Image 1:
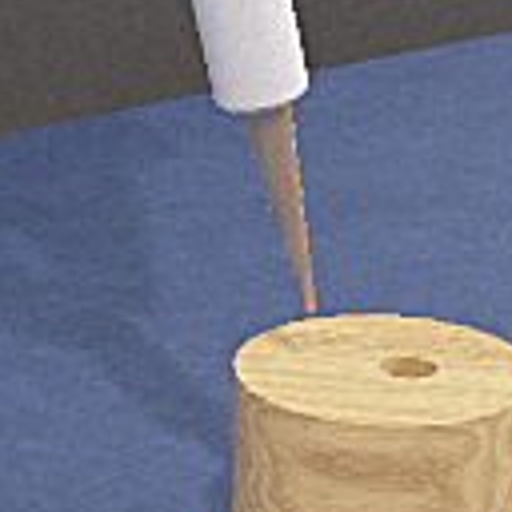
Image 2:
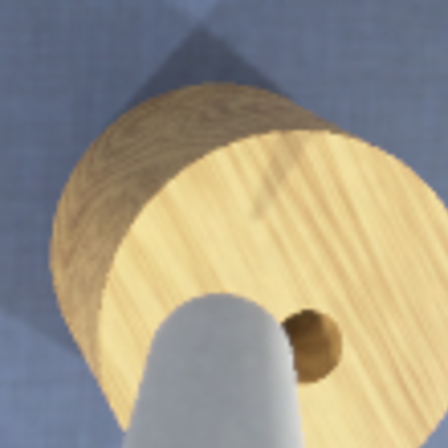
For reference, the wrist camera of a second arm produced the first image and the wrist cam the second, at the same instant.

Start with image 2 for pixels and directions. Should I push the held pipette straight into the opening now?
No. Swing the held pipette's back end 14° to the right and 5° toward the bottom of the picture, pivoting on its tip. Shift the held pipette 11.8 mm to the right and 9.2 mm toward the bottom of the picture. Then push it straight in.
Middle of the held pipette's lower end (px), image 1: x=310, y=311
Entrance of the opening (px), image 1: x=408, y=367
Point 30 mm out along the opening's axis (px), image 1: x=418, y=168
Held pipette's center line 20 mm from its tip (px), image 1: x=282, y=184
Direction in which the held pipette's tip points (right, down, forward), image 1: [0.18, 0.90, 0.39]
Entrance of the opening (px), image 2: x=306, y=347
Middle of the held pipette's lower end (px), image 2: x=224, y=296
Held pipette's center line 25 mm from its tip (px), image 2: x=221, y=345
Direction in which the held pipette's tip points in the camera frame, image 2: [0.00, 0.00, 1.00]
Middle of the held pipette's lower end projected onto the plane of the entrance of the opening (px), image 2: x=204, y=274
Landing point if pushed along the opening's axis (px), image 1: x=308, y=374
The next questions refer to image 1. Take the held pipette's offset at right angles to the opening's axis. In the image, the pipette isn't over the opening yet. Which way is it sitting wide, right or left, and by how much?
Left, 14.2 mm
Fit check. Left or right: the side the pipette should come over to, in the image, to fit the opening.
Right
